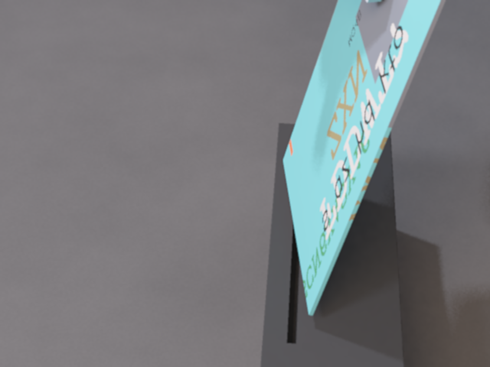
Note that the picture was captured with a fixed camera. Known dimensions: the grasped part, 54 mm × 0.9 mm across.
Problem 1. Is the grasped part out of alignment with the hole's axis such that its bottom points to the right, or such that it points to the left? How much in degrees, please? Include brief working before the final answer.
Bottom at (296,232)
50 mm back along its center line: (357,70)
If it were straight, that would be at (309,64)
The difference has a component of 48.0 px to the right
At about 4.63 px/mm, that's 48.0 / 4.63 = 10.4 mm
Its top leans asin(10.4 / 50) = 12° that way, so its bottom points to the left
So: Left, 12 degrees
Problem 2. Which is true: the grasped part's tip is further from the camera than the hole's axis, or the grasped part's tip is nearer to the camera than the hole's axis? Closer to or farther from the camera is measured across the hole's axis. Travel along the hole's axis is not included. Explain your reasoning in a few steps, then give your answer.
Bottom at (296,232), hole at (295,257)
Gap along the axis ≈ 3.9 mm
Pushed straight in, it lands at (295,243)
Its miss has a component of 14.0 px further from the camera
Scale that way ≈ 2.8 px/mm
Offset = 14.0 / 2.8 = 5.0 mm
So: Further
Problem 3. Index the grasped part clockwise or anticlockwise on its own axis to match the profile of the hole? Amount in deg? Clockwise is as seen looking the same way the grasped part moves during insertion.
Clockwise, 9 degrees
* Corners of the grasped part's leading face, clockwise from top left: (283,164), (286,164), (311,311), (307,311)
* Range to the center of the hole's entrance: 25.8 cm
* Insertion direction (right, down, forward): [-0.03, 0.76, 0.65]
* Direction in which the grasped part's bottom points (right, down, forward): [-0.23, 0.73, 0.64]
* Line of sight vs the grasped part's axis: 48 degrees
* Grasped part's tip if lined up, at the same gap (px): (296,246)
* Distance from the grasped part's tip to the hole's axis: 5.0 mm
